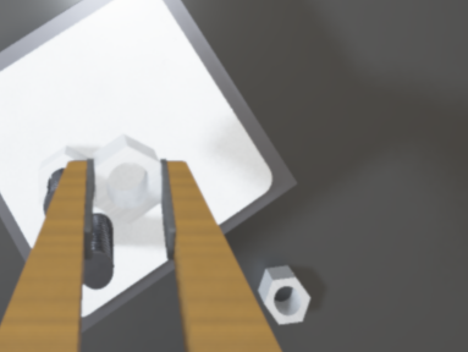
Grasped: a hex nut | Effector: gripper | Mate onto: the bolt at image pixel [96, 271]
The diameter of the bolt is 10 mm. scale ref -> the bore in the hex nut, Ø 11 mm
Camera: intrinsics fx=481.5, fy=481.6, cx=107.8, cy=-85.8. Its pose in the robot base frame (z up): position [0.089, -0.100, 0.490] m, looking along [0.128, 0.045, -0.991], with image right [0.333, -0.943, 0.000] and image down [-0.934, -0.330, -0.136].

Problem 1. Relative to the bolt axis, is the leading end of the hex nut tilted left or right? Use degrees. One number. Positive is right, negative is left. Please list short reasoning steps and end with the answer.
Leading end at (124, 169)
10 mm back along its center line: (129, 188)
If it were straight, that would be at (125, 185)
The difference has a component of 3.7 px right
At about 4.18 px/mm, that's 3.7 / 4.18 = 0.9 mm
Its rear end leans asin(0.9 / 10) = 5° that way, so its leading end points left
Answer: -5

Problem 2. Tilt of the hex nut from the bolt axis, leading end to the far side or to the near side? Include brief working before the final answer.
If it were straight, the hex nut would be seen about 20° from end-on
It's seen about 25° from end-on
Its rear end leans 25 - 20 = 5° to the far side, so its leading end points to the near side
Answer: near side

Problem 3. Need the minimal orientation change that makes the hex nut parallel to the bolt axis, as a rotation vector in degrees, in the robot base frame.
[-6, 2, 0]

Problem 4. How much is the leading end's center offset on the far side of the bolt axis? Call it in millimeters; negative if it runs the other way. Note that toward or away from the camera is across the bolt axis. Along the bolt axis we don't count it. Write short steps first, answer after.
Leading end at (124, 169), bolt at (96, 271)
Gap along the axis ≈ 7.6 mm
Pushed straight on, it lands at (123, 158)
Its miss has a component of 112.6 px to the near side
Scale that way ≈ 3.96 px/mm
Offset = 112.6 / 3.96 = 28.4 mm
Answer: -28.4

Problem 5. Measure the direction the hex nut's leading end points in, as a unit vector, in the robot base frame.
[0.04, 0.11, -0.99]

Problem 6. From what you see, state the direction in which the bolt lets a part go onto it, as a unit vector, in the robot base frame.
[0.00, 0.00, -1.00]

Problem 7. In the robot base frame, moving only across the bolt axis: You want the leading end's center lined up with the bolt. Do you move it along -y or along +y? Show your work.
Move right ≈ -7.6 mm, along [0.34, -0.94, 0.00]
Move to the far side ≈ 28.4 mm, along [-0.94, -0.34, 0.00]
y: -7.6 × -0.94 + 28.4 × -0.34 = -2.5 mm
Answer: -y
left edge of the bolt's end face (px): (78, 271)
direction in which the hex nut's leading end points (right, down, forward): [-0.09, 0.06, 0.99]
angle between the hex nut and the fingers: 25°
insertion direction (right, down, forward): [0.00, 0.14, 0.99]
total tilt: 7°
